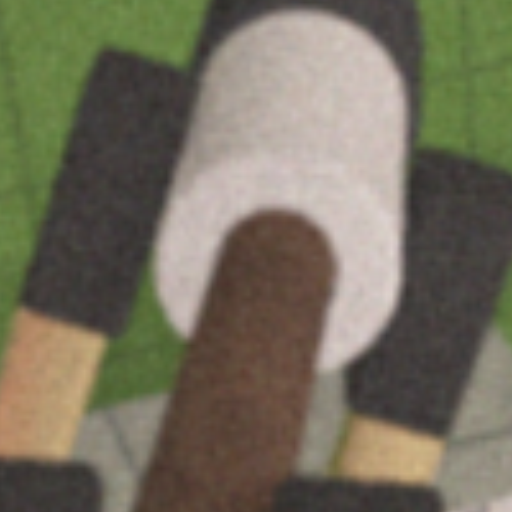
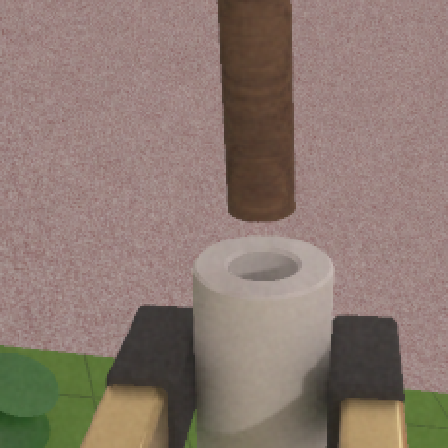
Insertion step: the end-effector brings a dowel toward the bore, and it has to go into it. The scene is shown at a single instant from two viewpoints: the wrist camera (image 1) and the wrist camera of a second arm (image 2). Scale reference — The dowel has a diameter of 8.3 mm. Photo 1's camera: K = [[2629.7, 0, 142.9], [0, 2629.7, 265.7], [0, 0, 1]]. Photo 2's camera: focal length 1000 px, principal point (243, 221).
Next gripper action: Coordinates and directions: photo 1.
Swing the dowel's rear end 2 degrees right, pivoting on its tip. Move the dowel 3 mm away from the camera. Then push it straight in.
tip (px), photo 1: (276, 265)
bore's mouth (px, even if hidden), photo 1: (276, 268)
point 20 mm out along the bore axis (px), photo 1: (258, 381)
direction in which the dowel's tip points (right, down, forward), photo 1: [0.14, -0.33, 0.93]
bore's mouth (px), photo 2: (263, 263)
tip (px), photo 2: (261, 209)
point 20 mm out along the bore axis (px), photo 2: (264, 105)
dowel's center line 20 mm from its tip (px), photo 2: (256, 47)
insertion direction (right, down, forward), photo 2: [0.00, 0.91, 0.41]
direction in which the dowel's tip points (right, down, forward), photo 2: [0.04, 0.92, 0.39]
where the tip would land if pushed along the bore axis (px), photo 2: (261, 254)
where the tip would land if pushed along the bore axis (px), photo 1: (281, 234)
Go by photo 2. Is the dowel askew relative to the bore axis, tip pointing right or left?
right
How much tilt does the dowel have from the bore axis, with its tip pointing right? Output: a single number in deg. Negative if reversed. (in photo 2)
2
